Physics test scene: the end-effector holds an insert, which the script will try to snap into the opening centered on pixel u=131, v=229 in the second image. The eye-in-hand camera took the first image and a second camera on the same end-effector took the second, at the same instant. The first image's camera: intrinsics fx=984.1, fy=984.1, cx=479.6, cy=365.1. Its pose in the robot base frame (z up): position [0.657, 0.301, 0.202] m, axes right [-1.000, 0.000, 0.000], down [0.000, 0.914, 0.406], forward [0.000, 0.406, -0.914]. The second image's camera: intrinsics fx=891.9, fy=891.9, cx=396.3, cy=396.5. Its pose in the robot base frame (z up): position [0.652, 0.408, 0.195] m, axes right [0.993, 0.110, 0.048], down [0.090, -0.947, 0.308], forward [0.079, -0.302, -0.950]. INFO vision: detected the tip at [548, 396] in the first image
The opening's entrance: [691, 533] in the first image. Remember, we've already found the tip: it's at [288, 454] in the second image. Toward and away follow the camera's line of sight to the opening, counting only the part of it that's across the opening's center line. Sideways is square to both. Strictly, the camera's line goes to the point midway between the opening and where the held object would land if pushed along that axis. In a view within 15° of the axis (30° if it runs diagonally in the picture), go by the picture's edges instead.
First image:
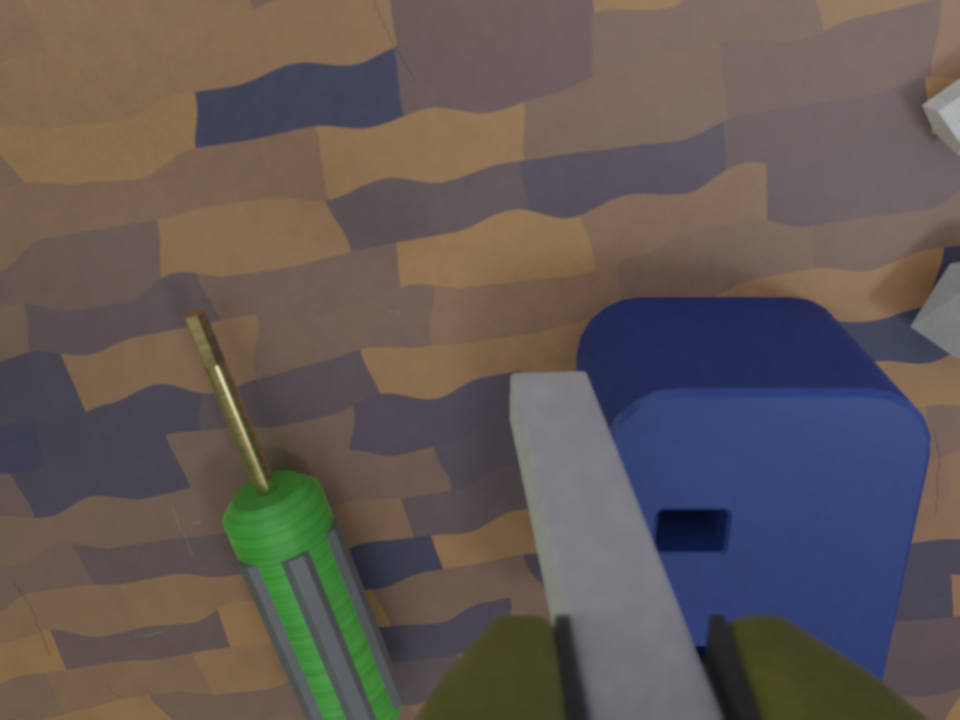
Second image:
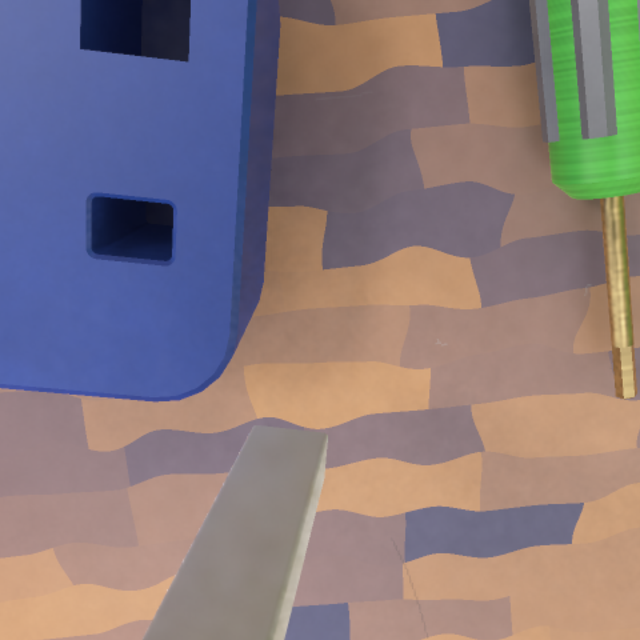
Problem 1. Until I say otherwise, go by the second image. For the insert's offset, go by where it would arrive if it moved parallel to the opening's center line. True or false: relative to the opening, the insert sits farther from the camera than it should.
True
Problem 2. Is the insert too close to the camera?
No.
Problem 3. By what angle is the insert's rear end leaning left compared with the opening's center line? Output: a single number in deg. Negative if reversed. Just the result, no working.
4
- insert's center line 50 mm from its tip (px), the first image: [617, 631]
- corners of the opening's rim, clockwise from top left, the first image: [658, 511], [729, 511], [724, 554], [655, 554]
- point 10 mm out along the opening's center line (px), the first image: [704, 570]
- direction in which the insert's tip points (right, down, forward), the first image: [-0.07, -0.41, 0.91]
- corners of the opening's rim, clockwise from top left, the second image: [90, 196], [173, 204], [171, 262], [90, 254]
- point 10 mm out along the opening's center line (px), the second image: [112, 240]
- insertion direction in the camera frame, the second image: [-0.05, -0.31, 0.95]
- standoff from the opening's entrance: 7.9 mm
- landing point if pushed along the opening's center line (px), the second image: [292, 434]
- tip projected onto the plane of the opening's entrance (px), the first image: [544, 373]
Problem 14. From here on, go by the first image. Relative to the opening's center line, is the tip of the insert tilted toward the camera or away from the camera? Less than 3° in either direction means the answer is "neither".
neither
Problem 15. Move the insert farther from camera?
Yes
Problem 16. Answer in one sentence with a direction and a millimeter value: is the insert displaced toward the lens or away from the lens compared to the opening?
It is displaced 33.4 mm toward the lens.
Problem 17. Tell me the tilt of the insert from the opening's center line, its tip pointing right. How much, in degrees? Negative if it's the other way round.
-4
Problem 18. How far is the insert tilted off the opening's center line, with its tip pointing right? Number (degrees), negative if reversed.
-4
